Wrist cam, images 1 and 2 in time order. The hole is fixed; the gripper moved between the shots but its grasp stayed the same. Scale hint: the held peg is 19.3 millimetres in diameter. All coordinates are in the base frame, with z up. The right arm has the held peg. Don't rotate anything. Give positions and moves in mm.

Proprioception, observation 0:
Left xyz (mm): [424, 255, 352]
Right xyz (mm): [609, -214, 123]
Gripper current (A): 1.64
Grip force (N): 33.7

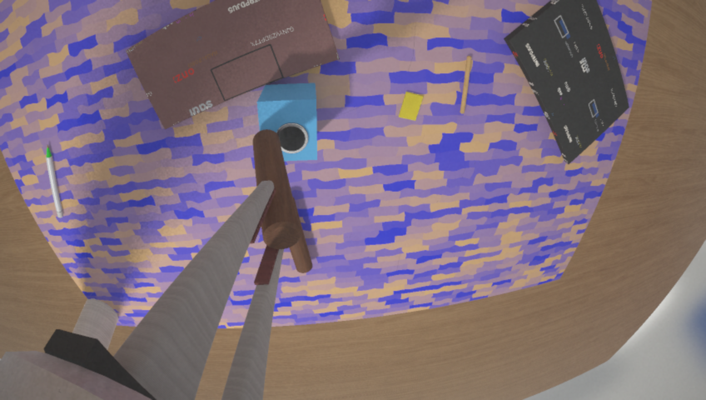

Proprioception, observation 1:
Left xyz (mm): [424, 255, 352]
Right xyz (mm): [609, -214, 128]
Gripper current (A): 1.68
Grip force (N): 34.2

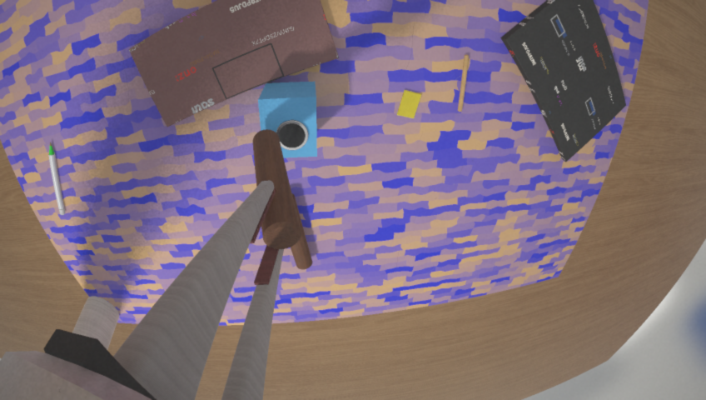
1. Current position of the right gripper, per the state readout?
[609, -214, 128]

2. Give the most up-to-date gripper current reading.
1.68 A

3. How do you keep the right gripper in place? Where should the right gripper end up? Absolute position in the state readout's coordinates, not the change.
[609, -214, 128]
